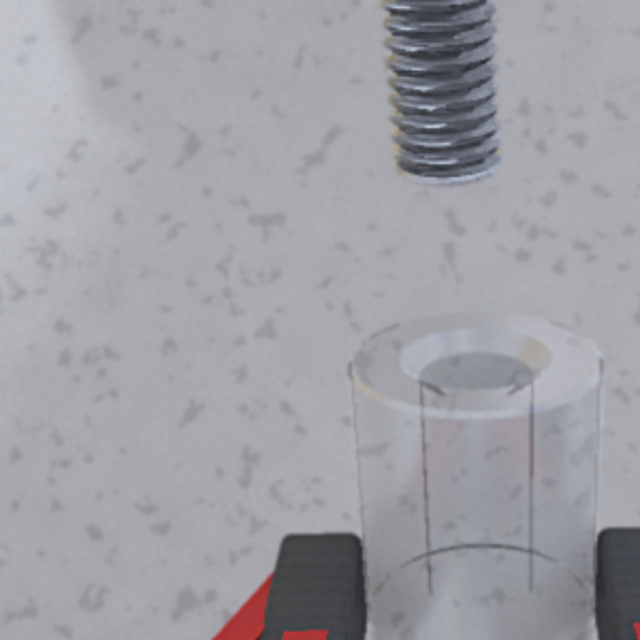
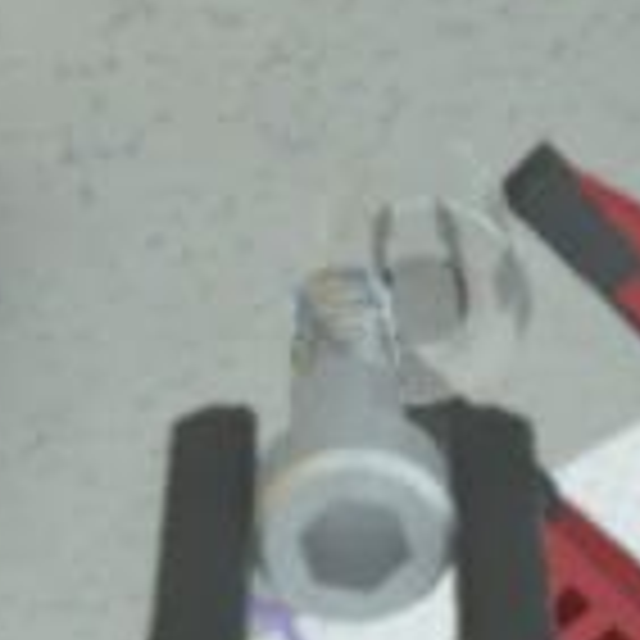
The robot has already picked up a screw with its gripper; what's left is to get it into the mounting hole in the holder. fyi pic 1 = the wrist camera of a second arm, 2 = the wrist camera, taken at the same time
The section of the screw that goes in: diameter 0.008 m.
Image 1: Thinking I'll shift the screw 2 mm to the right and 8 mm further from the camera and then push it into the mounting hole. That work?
Not yet. That move goes the wrong way. Swing the screw's rear end 4 deg further from the camera, pivoting on its tip. Move the screw 2 mm to the right and 8 mm nearer to the camera. Then slide it straight in.
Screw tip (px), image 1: [448, 168]
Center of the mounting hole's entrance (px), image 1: [476, 357]
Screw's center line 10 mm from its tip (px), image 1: [439, 24]
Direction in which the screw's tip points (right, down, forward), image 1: [0.02, 0.82, 0.58]
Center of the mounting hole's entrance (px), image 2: [423, 306]
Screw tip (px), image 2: [341, 307]
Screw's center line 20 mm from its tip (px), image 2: [348, 430]
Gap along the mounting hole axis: 11 mm
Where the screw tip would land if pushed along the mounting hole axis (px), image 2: [342, 259]
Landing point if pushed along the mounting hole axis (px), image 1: [452, 316]

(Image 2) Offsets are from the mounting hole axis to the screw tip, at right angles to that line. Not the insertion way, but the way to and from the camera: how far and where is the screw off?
5 mm too close to the camera

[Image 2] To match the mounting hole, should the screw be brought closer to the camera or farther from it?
Farther
